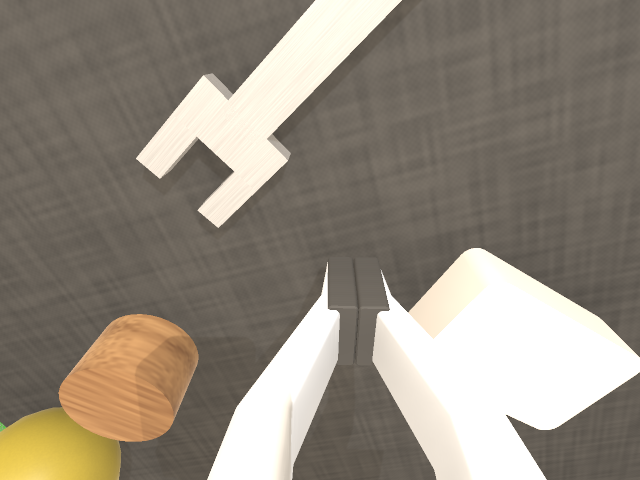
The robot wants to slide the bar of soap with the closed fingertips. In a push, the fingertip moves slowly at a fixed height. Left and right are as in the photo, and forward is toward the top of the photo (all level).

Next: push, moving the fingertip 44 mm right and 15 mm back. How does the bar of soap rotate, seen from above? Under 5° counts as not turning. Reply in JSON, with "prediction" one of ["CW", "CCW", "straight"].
{"prediction": "straight"}

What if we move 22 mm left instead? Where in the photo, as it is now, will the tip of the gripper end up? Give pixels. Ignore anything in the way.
[295, 283]

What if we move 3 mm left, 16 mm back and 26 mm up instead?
[345, 368]
